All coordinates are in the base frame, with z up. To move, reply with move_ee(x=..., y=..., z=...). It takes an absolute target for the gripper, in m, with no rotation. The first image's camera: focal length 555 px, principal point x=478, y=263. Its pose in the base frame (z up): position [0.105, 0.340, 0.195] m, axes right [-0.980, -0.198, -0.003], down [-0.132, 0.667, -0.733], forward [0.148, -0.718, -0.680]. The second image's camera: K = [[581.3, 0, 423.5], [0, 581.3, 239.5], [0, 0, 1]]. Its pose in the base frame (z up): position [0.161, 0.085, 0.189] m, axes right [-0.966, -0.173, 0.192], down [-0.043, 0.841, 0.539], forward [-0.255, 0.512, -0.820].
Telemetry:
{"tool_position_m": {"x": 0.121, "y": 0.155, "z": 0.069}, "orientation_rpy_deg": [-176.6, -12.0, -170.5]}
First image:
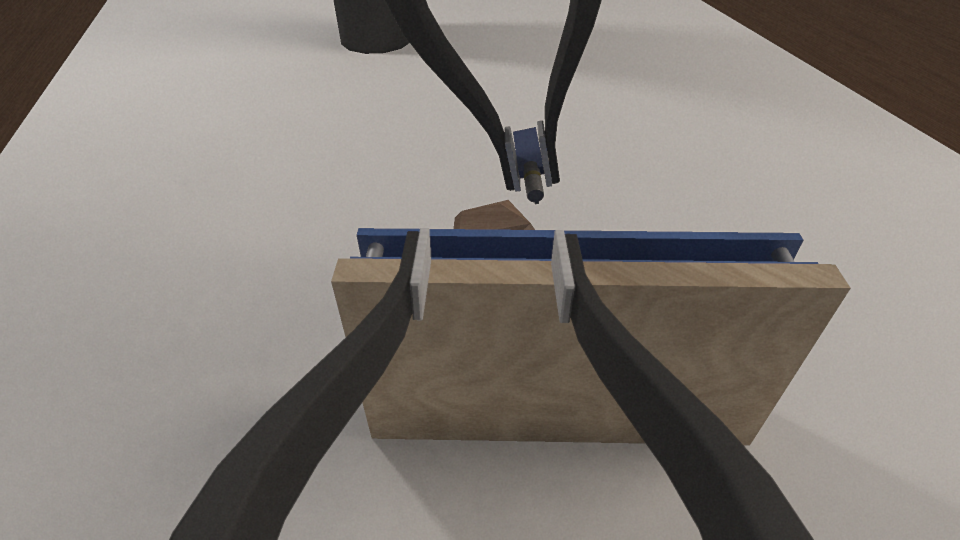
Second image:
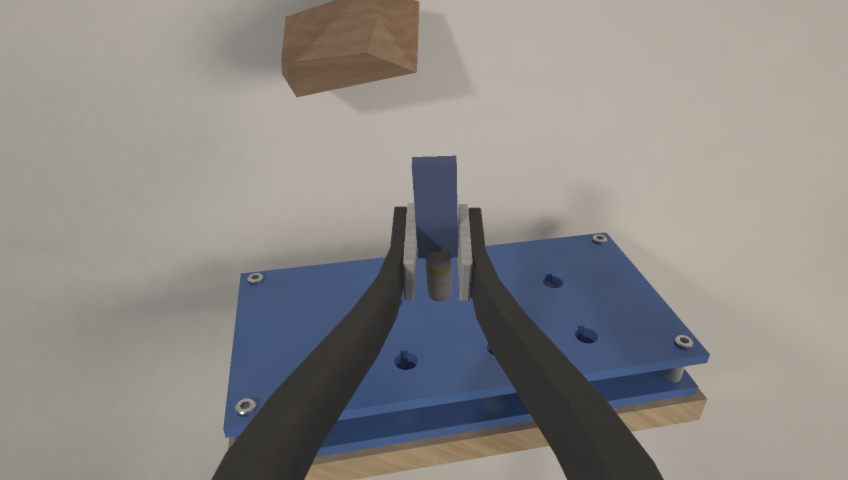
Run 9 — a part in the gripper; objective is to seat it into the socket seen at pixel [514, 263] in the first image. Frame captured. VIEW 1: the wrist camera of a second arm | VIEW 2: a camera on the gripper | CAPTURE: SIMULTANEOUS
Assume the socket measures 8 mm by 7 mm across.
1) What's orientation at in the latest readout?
[-176.6, -12.0, -170.5]

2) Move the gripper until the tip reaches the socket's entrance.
move_ee(x=0.124, y=0.185, z=0.062)

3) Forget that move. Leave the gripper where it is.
move_ee(x=0.121, y=0.155, z=0.069)
